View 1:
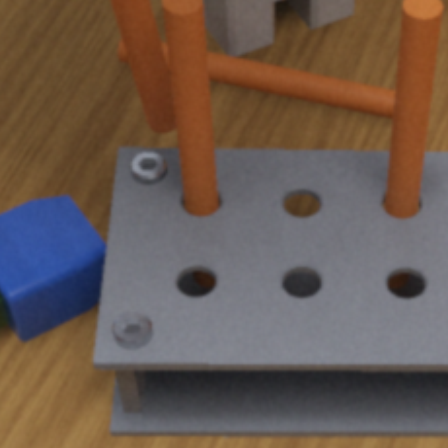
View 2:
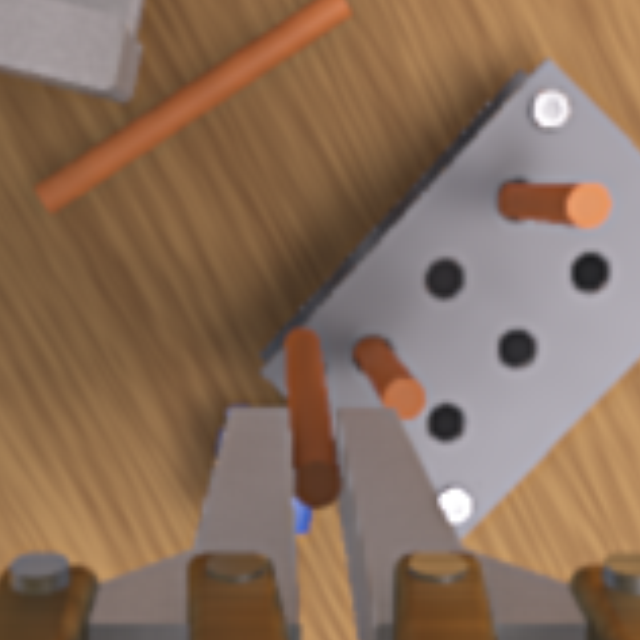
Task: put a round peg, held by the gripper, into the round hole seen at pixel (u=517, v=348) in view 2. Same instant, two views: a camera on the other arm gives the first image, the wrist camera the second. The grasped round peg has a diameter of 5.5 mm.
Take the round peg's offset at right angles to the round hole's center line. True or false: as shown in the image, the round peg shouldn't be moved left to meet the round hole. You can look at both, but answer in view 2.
True
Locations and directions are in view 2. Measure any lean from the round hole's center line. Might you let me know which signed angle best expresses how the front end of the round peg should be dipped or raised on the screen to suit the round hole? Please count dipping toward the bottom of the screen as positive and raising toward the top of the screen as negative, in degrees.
+7°
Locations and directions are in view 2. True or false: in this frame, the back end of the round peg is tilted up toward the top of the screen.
False
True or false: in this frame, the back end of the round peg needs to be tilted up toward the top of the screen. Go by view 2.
True
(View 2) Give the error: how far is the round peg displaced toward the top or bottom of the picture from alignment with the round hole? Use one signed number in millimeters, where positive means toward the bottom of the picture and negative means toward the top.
-1.8 mm
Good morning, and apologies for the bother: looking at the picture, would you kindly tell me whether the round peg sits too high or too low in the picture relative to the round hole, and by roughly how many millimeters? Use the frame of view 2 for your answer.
Too high, by 1.8 mm
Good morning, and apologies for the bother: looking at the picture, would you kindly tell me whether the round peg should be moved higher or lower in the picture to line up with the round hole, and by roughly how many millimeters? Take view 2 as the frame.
Lower, by 1.8 mm
